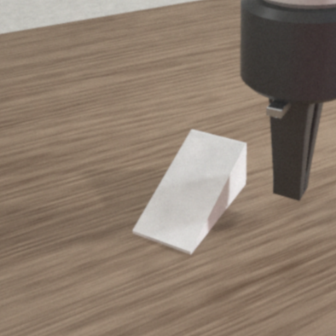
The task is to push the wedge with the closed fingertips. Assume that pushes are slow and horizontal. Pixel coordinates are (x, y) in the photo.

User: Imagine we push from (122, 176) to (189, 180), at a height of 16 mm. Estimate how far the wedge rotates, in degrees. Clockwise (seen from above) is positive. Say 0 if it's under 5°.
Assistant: 0
